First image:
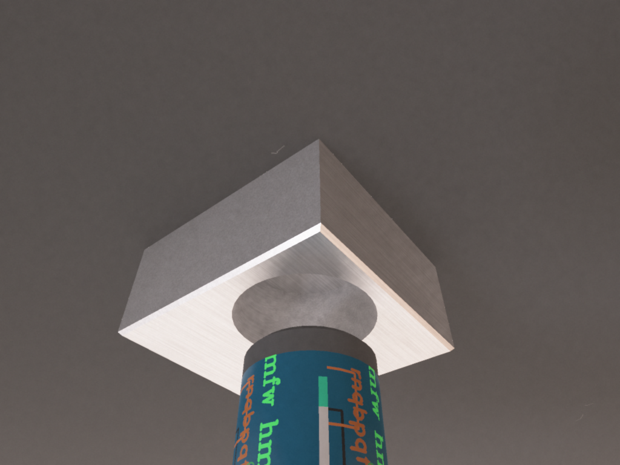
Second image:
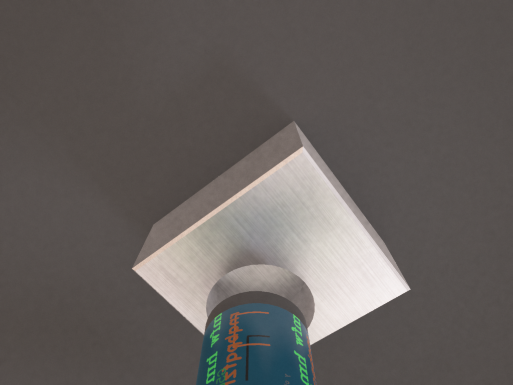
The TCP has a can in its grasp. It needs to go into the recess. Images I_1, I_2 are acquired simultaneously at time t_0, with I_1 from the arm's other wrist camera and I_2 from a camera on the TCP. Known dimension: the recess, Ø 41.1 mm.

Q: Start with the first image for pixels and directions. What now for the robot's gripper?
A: It's lined up and straight, so slide it straight in.
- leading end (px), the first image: (310, 357)
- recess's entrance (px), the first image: (304, 319)
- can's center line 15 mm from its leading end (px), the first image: (310, 412)
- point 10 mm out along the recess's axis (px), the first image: (304, 350)
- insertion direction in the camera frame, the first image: [0.00, -0.72, 0.69]
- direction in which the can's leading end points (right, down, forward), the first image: [0.00, -0.72, 0.69]
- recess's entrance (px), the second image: (260, 309)
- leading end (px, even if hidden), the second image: (256, 327)
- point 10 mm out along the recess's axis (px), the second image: (260, 329)
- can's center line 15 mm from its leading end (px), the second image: (256, 362)
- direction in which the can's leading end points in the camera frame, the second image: [0.00, -0.41, 0.91]
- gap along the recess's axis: 11 mm
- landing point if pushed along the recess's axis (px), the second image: (256, 306)
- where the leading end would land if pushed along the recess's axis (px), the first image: (310, 322)
